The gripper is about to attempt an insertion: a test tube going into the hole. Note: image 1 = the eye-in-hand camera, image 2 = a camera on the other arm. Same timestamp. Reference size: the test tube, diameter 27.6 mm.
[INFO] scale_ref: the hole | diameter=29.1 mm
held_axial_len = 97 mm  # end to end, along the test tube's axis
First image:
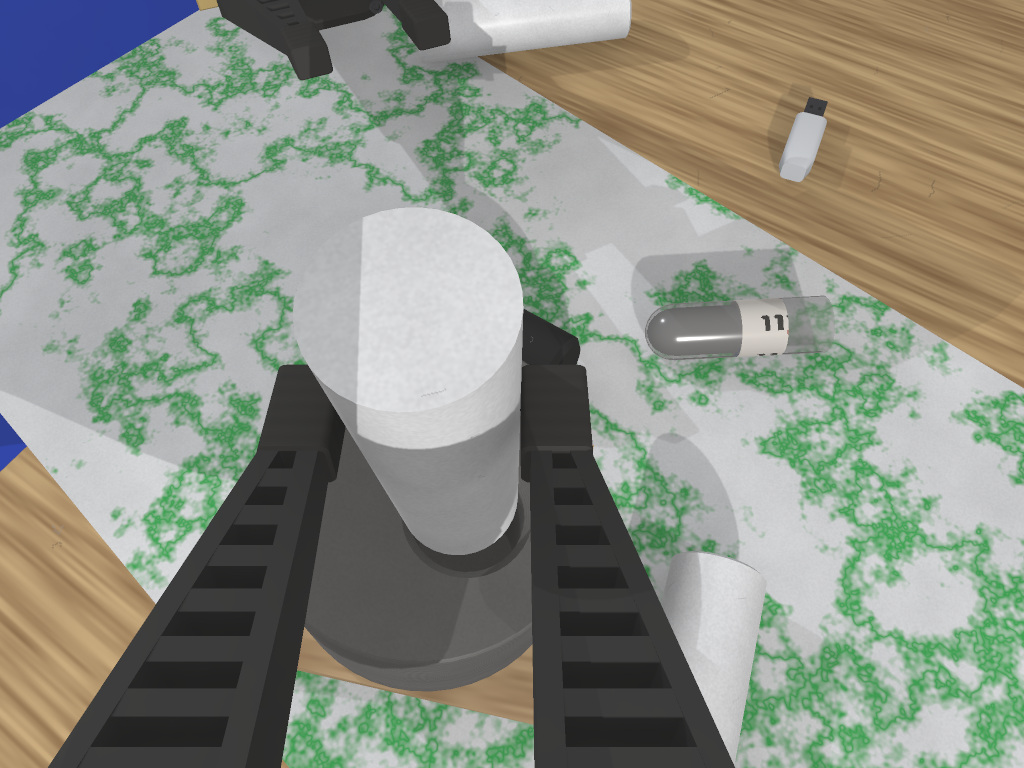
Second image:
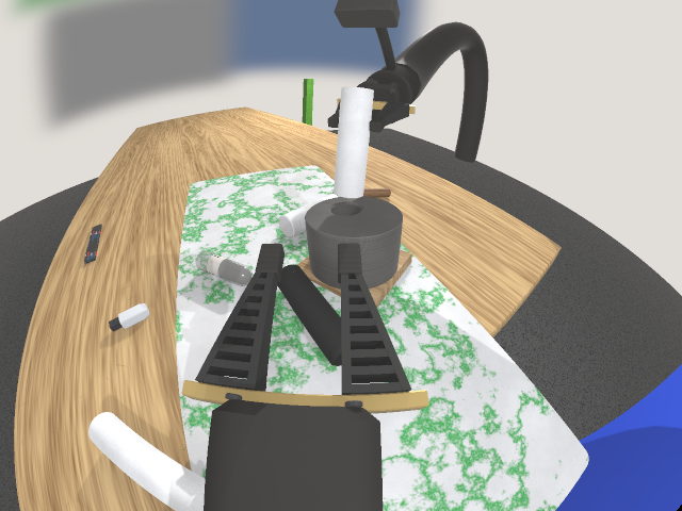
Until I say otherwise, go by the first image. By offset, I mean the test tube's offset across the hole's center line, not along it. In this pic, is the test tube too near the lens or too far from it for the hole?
Too near
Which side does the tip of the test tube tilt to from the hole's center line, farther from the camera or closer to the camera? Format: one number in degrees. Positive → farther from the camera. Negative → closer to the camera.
+6.0
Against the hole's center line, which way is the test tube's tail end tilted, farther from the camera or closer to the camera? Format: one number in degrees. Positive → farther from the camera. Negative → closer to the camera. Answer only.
-6.0
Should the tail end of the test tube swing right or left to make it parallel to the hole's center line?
Right
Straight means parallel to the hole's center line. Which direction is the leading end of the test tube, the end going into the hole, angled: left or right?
right
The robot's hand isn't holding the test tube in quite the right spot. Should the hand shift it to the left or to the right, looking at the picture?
It should shift it to the right.
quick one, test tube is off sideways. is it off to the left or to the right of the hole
to the left
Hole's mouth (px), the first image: (467, 512)
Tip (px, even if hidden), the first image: (459, 496)
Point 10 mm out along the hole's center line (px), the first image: (468, 499)
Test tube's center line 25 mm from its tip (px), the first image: (451, 467)
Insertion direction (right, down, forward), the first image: [-0.07, 0.47, 0.88]
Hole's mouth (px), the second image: (346, 208)
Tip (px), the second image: (348, 194)
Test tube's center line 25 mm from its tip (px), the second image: (350, 168)
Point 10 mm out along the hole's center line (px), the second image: (345, 198)
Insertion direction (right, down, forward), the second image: [0.03, 0.84, 0.54]
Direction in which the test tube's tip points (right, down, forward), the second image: [-0.07, 0.88, 0.48]
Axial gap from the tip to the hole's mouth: 14.0 mm
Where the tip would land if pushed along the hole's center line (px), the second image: (348, 208)
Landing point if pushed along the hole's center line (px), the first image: (458, 515)
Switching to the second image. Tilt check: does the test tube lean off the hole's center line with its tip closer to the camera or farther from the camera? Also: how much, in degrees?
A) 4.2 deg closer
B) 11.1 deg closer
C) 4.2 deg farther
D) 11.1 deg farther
A
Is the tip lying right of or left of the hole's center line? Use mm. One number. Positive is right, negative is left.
+2.4
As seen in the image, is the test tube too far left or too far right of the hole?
Too far right
